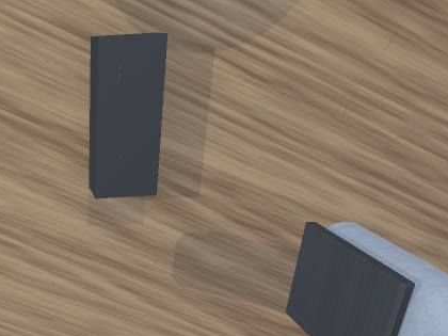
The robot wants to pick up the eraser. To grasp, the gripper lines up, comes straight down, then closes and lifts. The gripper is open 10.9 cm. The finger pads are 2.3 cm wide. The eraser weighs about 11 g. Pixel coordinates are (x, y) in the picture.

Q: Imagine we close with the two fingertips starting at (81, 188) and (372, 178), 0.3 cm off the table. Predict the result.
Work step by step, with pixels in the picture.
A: Way in: clear.
The fingers overlap it by 0.9 cm from their tips.
They meet a corner or a slope.
That's too steep for friction to hold.
Answer: It slips out as the fingers close.
